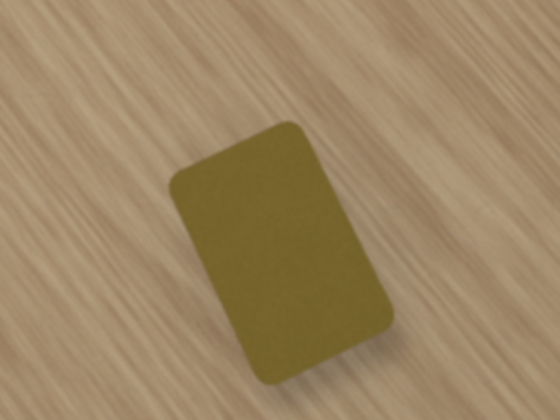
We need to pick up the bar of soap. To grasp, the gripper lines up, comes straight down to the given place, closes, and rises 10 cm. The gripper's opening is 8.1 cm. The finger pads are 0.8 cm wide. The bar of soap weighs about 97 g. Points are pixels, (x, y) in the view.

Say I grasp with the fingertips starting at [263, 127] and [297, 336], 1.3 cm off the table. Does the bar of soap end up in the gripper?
No
